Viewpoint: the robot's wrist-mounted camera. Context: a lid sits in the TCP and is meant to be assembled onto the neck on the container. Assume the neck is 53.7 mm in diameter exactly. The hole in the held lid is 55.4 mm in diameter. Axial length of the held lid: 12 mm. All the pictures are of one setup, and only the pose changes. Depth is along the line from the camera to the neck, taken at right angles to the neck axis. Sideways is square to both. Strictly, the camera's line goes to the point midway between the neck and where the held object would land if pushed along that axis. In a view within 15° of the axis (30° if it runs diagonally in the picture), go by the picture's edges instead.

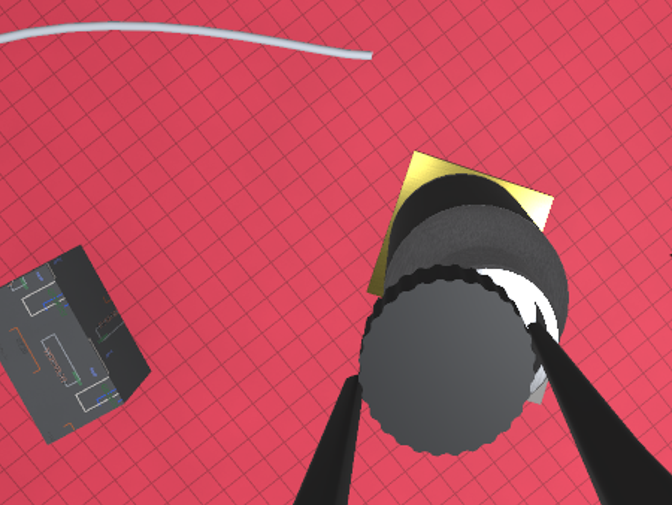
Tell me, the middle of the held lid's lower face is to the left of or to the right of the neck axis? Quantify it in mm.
15.8 mm left
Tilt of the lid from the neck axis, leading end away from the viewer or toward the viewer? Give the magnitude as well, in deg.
0.0°
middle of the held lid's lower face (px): [444, 346]

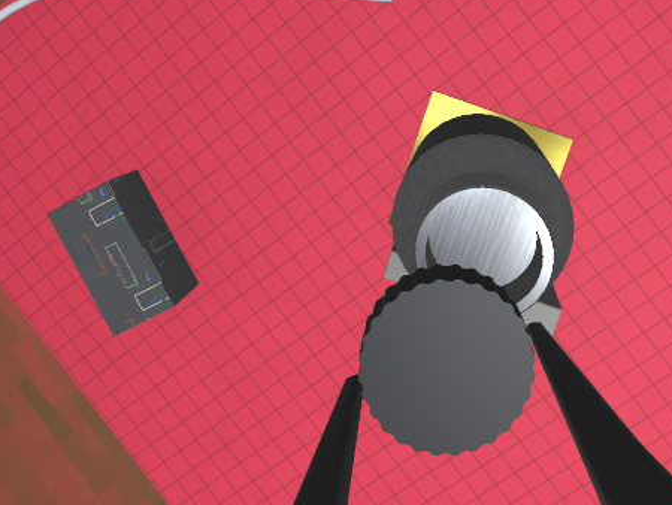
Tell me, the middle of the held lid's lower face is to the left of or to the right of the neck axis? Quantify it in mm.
13.8 mm left
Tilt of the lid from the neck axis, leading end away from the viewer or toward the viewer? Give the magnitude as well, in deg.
3.0° away
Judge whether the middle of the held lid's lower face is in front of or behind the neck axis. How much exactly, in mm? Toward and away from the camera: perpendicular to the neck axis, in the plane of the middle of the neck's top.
29.5 mm behind
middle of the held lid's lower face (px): [445, 346]

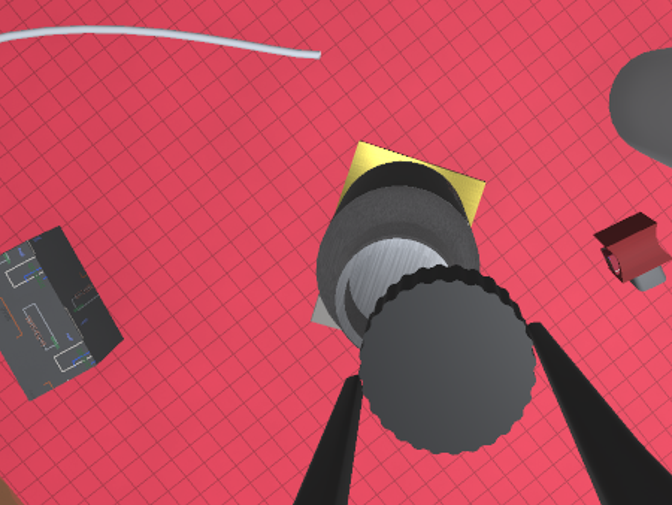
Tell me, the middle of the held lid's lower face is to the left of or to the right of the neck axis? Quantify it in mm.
18.9 mm right
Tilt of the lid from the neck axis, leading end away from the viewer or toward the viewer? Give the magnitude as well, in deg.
0.4° toward
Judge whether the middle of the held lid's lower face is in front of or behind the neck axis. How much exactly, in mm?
2.8 mm behind
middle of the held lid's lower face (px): [446, 345]

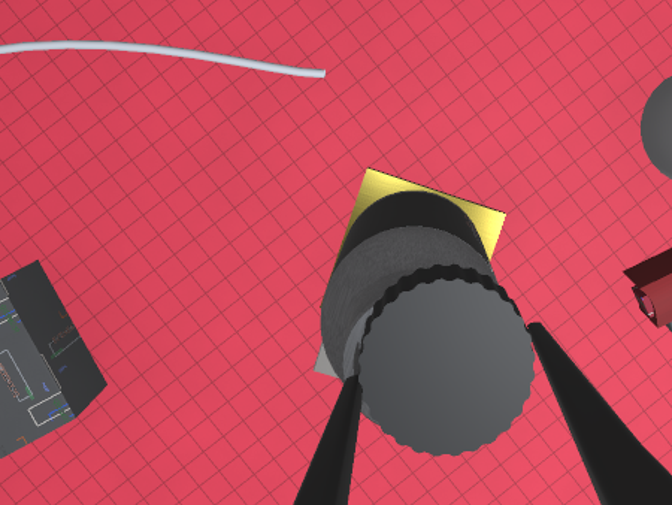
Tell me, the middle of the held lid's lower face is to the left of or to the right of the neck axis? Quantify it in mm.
11.6 mm right
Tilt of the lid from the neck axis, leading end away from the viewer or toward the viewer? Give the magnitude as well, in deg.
0.5° away
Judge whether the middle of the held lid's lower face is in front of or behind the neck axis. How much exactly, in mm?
7.5 mm in front
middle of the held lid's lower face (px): [444, 346]

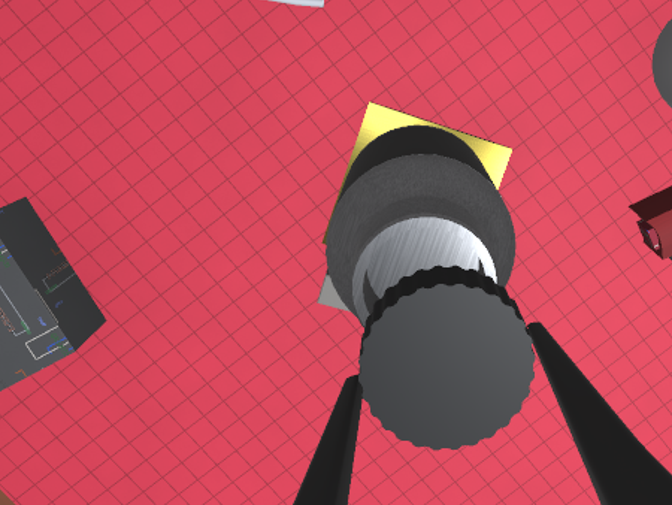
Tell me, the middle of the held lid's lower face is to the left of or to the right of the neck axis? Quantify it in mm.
4.6 mm right
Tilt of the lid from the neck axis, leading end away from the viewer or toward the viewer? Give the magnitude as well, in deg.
0.0°
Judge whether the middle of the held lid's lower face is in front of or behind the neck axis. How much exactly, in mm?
22.3 mm behind
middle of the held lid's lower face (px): [444, 344]

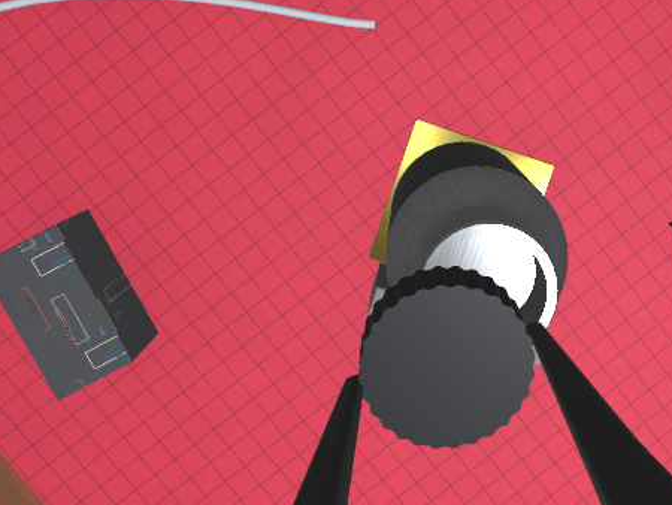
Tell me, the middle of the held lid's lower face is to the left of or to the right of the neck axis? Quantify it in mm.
19.6 mm left
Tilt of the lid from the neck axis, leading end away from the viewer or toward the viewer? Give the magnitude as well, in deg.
4.8° toward
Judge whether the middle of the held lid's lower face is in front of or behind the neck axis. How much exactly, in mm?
12.2 mm behind
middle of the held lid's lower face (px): [444, 343]

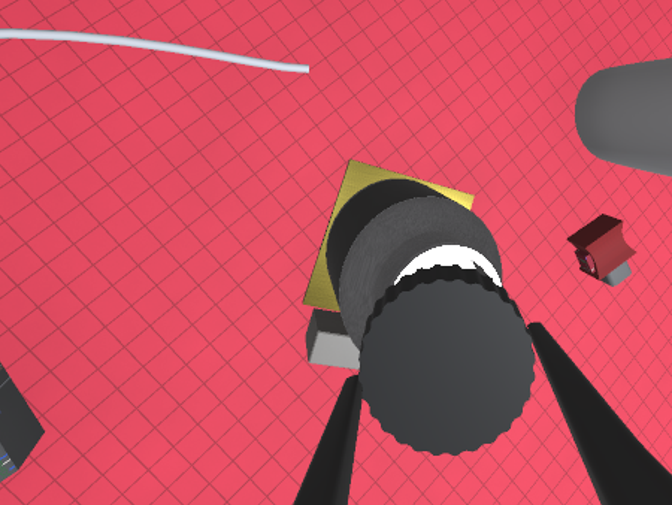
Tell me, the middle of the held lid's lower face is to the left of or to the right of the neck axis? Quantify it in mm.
8.5 mm left
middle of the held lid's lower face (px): [445, 346]

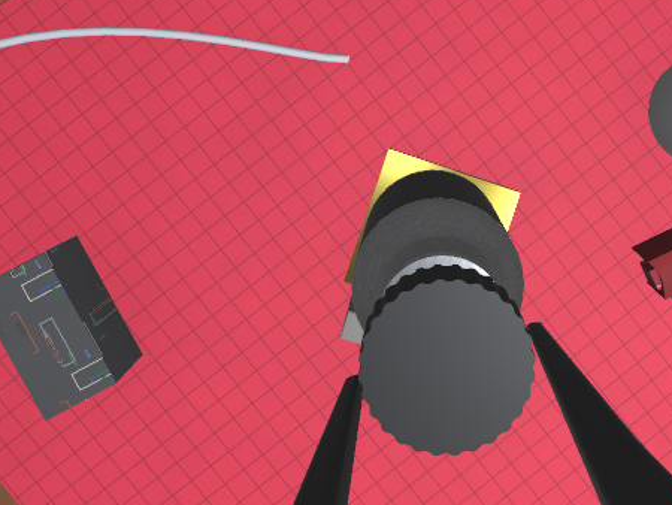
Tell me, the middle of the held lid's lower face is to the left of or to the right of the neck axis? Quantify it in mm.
0.0 mm
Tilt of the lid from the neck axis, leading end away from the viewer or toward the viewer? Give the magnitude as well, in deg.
0.0°
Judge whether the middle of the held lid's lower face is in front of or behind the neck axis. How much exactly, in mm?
0.0 mm
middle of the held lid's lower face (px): [445, 346]
